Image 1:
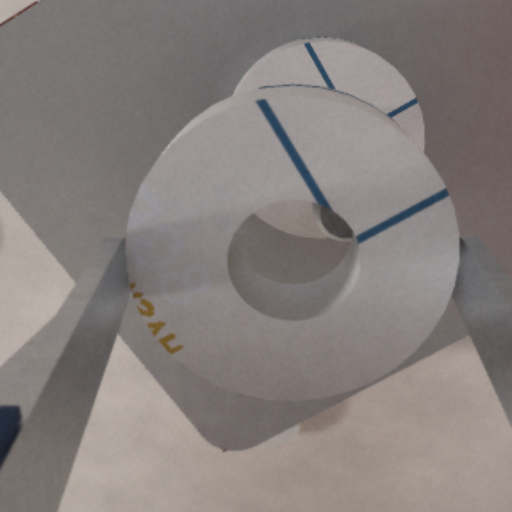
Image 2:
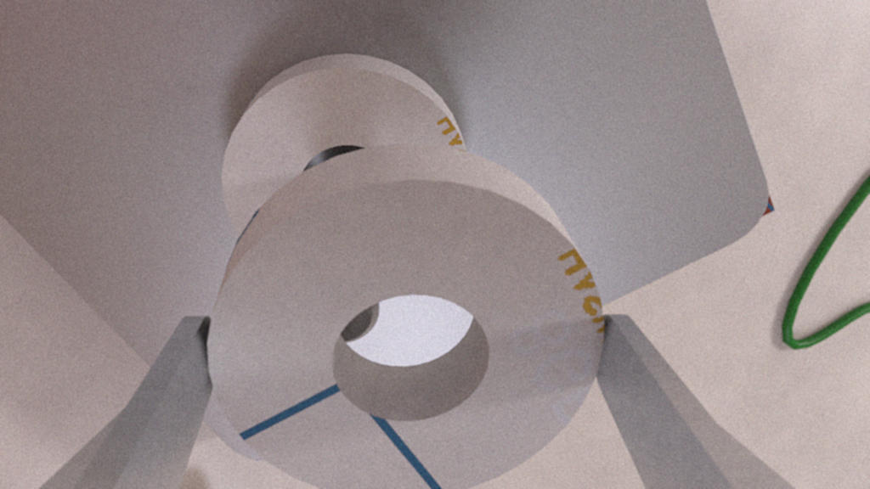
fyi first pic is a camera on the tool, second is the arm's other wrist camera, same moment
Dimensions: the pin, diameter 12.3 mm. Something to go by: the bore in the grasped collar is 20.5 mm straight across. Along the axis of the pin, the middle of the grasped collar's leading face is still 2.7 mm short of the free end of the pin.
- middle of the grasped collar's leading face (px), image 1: (293, 231)
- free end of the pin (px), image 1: (348, 212)
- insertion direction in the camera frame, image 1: [-0.08, -0.32, 0.94]
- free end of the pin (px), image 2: (337, 313)
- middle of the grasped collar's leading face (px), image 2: (405, 310)
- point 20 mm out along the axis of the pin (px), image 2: (329, 404)
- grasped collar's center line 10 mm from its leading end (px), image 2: (410, 352)
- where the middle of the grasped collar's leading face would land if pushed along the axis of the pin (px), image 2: (404, 299)
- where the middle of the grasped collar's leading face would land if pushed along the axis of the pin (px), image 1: (293, 225)
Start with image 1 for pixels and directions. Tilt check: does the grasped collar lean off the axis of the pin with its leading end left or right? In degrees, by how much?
2° right
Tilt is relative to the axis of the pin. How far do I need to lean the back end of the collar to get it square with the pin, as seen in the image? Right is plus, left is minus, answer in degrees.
2°
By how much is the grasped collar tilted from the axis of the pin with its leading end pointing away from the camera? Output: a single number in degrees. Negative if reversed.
1
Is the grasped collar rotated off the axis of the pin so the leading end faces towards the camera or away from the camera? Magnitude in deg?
1° away
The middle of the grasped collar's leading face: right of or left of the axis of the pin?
left
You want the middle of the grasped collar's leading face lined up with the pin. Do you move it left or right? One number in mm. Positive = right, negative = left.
10
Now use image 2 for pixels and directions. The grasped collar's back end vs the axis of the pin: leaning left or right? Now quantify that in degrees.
2° right
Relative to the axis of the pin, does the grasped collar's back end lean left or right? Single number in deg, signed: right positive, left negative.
2
